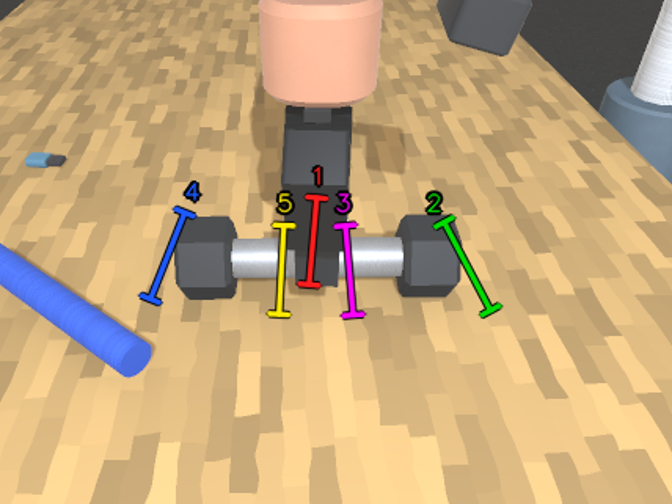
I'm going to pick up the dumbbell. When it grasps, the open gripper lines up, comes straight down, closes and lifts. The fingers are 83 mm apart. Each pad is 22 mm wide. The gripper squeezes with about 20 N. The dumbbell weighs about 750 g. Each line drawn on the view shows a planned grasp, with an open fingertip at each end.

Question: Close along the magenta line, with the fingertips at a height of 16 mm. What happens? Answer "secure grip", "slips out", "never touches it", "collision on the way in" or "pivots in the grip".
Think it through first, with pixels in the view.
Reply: Open fingertips: [353, 314] and [345, 225]
Way in: clear.
The fingers overlap it by 18 mm from their tips.
Width at the pads: 23 mm
Once gripped, the pads press on it head-on.
Weight: about 750 g
Center of mass: [317, 257], 19 mm horizontally from the middle of where it's gripped
The pads can hold that.
Answer: secure grip
